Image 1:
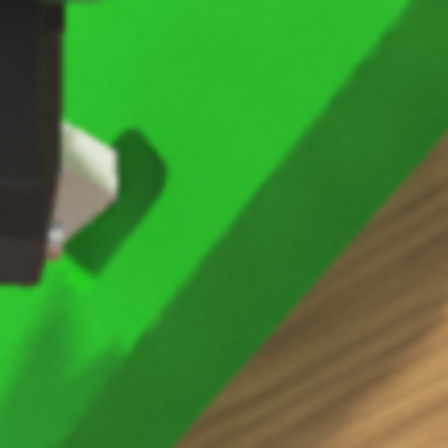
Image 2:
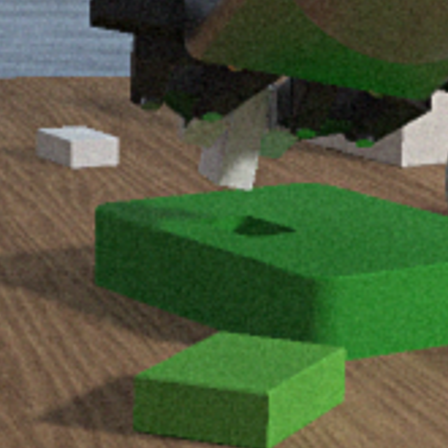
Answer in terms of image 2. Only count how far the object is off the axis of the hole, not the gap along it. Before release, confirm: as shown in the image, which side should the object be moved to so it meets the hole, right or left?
Right

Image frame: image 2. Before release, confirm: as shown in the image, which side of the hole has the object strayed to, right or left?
Left

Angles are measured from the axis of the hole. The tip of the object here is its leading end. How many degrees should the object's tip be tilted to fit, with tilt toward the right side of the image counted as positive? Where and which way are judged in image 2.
10°

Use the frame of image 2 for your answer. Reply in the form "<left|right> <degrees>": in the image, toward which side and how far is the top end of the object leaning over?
right 10

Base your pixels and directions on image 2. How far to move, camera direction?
7.2 mm away from the camera.

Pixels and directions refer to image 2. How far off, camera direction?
7.2 mm too close to the camera.

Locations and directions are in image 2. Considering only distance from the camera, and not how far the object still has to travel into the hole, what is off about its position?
It is too close to the camera
